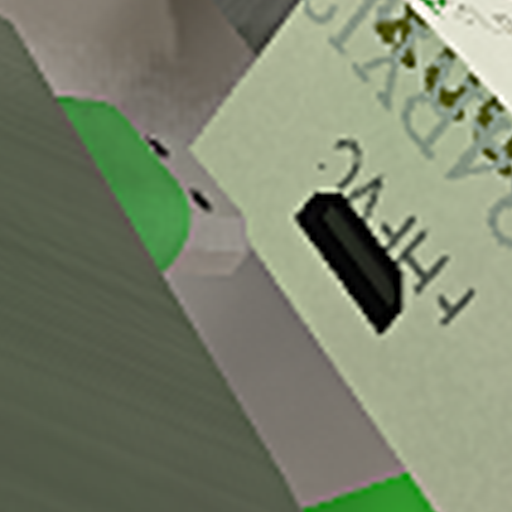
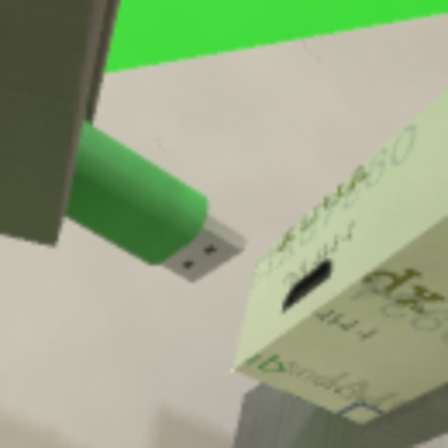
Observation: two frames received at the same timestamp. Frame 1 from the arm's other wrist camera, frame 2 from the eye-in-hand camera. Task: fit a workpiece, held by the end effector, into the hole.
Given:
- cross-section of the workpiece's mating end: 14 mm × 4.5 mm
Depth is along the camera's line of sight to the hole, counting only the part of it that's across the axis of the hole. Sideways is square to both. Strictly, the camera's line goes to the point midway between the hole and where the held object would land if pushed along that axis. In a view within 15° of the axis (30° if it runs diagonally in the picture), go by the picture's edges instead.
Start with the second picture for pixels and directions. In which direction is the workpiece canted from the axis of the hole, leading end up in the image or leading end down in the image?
Down
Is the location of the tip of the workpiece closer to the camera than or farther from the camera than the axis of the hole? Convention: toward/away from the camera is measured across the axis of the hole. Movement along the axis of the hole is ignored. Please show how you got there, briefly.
The second picture: leading end at (220, 257), hole at (307, 284)
The first picture: leading end at (198, 196), hole at (353, 253)
Let g be the gap along the axis, d the offset away from the second picture's camera, and s the offset downward in the second picture
s ≈ 2.0 mm
In the second picture it looks 15.4 mm out along the axis: 0.92 g + 0.39 d = 15.4
In the first picture it looks -1.8 mm across the axis (down is positive): -0.95 d + 0.3 s = -1.8
Solving: g = 15.7 mm, d = 2.5 mm
Answer: Farther
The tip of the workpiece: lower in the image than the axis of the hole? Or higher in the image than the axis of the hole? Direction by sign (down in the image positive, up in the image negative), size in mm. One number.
2.0
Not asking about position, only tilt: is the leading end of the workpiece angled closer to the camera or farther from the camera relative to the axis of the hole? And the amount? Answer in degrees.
Farther, 8 degrees
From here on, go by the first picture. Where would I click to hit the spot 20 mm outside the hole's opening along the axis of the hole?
(177, 213)
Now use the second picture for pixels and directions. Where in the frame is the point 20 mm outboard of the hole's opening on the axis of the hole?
(208, 238)
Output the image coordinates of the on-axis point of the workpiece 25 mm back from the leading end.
(102, 187)
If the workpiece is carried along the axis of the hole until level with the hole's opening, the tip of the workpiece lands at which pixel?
(296, 292)
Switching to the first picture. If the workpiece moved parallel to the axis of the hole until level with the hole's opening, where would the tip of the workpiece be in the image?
(334, 228)
